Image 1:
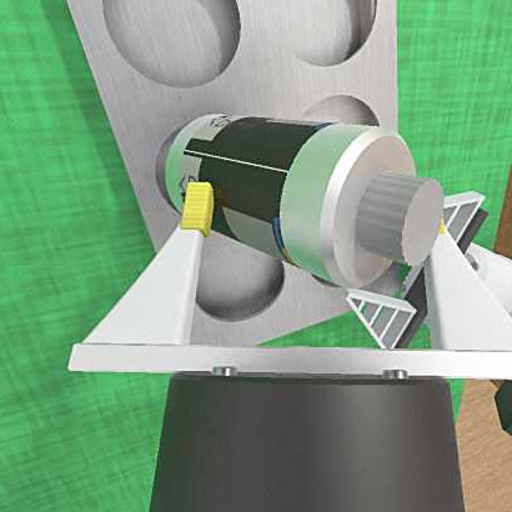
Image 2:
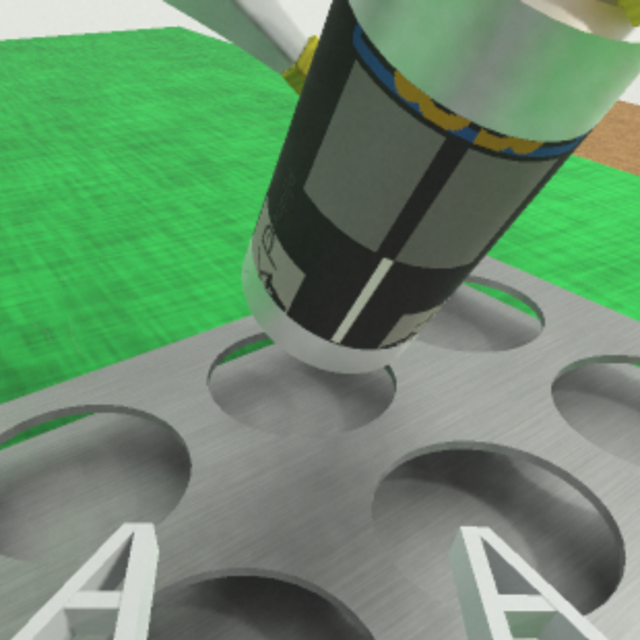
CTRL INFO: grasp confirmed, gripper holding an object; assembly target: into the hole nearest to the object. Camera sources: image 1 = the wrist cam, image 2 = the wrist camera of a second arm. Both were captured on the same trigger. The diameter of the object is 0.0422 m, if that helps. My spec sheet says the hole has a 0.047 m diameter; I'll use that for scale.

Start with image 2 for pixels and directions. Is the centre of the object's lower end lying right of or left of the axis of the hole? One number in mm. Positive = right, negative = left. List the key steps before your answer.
Leading end at [328, 299], hole at [301, 377]
Gap along the axis ≈ 18.7 mm
Pushed straight in, it lands at [322, 368]
Its miss has a component of 20.1 px right
Scale that way ≈ 3.98 px/mm
Offset = 20.1 / 3.98 = 5.1 mm
Final answer: 5.1
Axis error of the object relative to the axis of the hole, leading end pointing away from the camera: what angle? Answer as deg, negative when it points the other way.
21
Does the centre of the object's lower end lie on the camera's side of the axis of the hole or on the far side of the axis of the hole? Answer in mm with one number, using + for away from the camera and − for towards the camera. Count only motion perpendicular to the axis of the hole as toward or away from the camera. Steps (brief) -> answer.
Image 2: leading end at [328, 299], hole at [301, 377]
Image 1: leading end at [215, 170], hole at [213, 173]
Let g be the gap along the axis, d the offset away from image 2's camera, and s the offset to the right in image 2
s ≈ 5.0 mm
In image 2 it looks 17.9 mm out along the axis: 0.83 g + 0.56 d - 0.01 s = 17.9
In image 1 it looks -0.6 mm out along the axis: 0.3 g - 0.72 d - 0.62 s = -0.6
Solving: g = 18.7 mm, d = 4.3 mm
Final answer: 4.3
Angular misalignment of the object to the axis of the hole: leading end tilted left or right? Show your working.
Leading end at [328, 299]
50 mm back along its center line: [448, 88]
If it were straight, that would be at [351, 23]
The difference has a component of 95.8 px right
At about 6.21 px/mm, that's 95.8 / 6.21 = 15.4 mm
Its tail end leans asin(15.4 / 50) = 18° that way, so its leading end points left
Final answer: left
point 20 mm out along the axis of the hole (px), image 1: [219, 187]
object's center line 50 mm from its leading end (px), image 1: [312, 195]
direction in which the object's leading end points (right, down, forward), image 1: [-0.74, -0.22, 0.64]
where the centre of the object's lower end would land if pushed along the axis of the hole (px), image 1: [210, 158]
